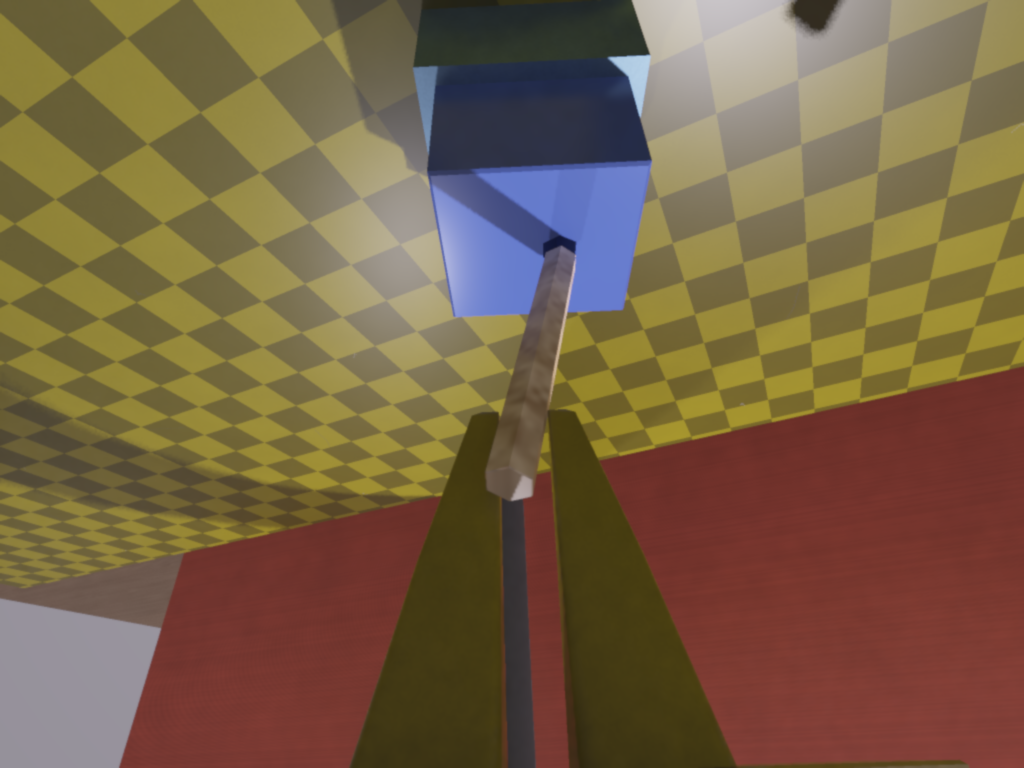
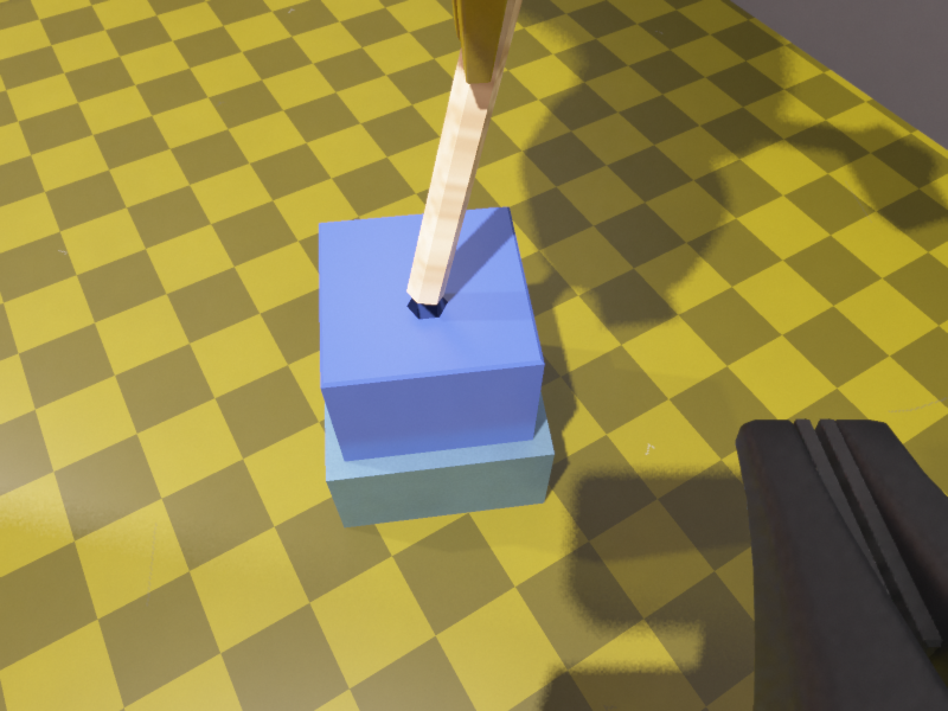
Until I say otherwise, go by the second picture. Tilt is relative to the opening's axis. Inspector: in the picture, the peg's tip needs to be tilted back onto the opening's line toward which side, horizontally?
Right
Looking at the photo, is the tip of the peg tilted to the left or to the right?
To the left.
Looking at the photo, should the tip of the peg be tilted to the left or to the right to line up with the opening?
To the right.
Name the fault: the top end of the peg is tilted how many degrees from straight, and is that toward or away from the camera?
12 degrees away from the camera
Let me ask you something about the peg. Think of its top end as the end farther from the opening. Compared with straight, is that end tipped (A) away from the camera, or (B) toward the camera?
A
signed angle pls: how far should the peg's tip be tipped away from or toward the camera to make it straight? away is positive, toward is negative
+12°
